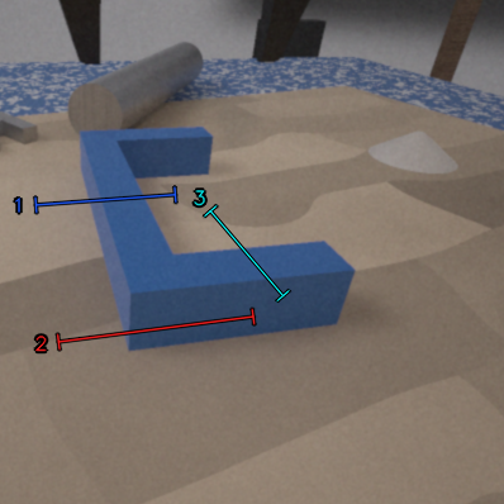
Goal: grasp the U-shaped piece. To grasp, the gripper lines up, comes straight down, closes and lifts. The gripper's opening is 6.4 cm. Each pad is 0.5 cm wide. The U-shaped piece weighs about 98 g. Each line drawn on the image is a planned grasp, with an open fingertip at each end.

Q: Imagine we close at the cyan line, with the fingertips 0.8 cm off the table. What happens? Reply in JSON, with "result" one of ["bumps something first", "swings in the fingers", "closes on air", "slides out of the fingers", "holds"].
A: {"result": "bumps something first"}
